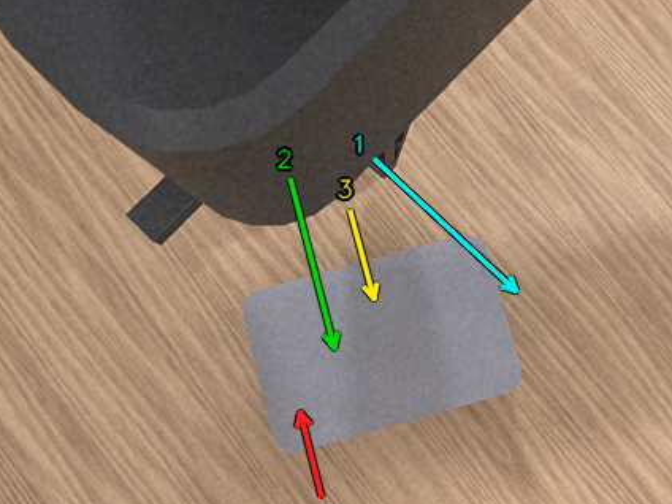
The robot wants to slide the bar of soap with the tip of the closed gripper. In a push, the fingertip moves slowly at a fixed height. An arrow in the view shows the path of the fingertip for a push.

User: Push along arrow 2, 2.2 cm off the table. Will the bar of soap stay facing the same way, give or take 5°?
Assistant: No
